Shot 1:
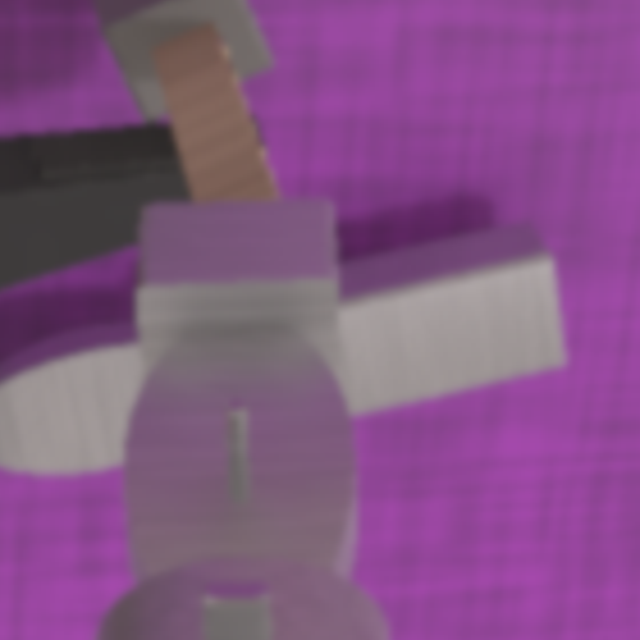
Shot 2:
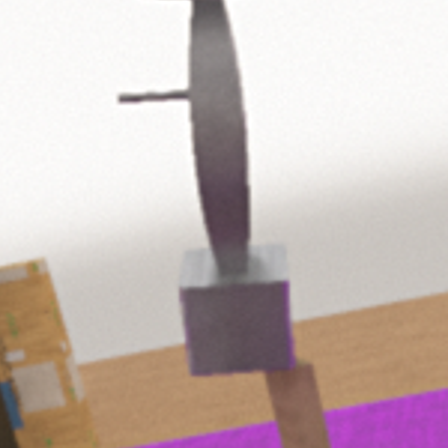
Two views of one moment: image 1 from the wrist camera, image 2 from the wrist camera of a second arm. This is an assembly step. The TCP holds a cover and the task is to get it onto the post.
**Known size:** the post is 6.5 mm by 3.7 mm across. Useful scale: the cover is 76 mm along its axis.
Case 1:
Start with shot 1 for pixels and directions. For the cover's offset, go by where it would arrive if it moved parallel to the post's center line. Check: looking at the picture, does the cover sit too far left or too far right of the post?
Too far left
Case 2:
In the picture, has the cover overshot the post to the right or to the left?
It has overshot to the left.
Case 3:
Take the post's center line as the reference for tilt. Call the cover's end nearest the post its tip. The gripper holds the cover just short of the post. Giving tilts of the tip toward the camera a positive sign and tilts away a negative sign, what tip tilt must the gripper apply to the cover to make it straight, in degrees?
-6°
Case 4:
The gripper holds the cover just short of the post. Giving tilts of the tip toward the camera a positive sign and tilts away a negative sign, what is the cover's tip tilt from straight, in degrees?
+6°
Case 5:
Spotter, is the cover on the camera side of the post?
Yes
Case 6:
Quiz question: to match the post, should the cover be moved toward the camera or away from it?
Away from it
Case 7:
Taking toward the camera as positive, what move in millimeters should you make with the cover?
-4.7 mm
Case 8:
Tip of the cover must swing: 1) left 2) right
1
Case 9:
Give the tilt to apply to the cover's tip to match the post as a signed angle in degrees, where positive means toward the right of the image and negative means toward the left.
-10°
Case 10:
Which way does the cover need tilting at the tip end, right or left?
Left
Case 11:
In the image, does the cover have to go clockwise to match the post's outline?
No.
